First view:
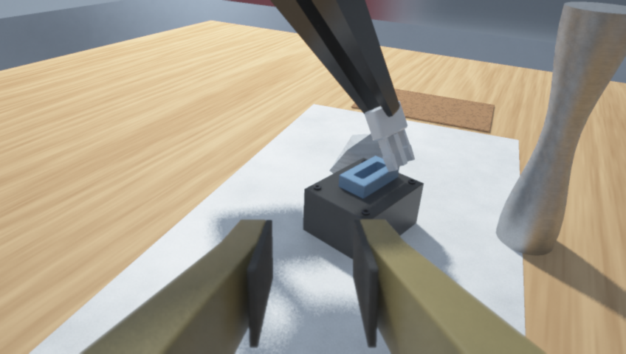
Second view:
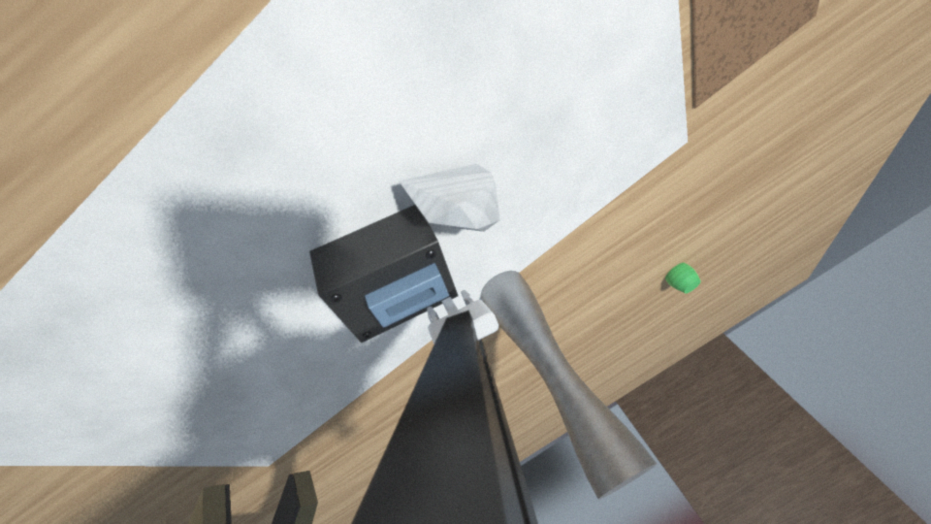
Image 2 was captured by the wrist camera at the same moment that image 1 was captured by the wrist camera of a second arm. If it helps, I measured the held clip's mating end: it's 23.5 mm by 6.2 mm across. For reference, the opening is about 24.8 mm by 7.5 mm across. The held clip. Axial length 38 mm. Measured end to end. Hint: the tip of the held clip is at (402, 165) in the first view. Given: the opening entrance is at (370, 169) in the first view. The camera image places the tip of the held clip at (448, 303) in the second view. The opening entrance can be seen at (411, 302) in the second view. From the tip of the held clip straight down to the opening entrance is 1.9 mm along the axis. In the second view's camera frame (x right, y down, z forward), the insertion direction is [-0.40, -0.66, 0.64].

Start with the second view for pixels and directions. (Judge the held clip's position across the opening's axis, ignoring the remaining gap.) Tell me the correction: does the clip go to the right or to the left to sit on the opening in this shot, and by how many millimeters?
To the left, 15.9 millimeters

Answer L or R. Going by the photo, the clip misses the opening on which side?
R

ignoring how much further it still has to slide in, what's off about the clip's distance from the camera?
it's too far

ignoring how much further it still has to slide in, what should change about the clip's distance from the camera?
make it closer

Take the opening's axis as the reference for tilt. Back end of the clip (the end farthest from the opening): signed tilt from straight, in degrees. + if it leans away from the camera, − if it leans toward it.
-31°

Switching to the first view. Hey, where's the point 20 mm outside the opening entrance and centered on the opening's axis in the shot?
(373, 139)

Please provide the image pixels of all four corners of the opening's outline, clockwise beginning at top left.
(352, 174), (377, 161), (387, 165), (362, 179)

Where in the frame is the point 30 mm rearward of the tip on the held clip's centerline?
(386, 118)

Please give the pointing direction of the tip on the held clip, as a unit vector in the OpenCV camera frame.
[0.34, 0.93, 0.12]

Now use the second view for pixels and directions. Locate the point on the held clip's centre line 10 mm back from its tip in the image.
(452, 311)

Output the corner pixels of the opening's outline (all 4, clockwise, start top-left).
(384, 309), (432, 286), (436, 295), (389, 317)

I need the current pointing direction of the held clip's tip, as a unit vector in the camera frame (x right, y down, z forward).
[-0.25, -0.24, 0.94]

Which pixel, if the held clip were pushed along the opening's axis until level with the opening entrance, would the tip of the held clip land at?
(446, 301)

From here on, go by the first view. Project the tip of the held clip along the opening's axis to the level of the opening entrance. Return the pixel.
(401, 168)

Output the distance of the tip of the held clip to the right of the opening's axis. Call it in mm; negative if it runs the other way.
18.3

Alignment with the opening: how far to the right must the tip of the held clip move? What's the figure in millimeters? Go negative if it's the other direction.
-18.3
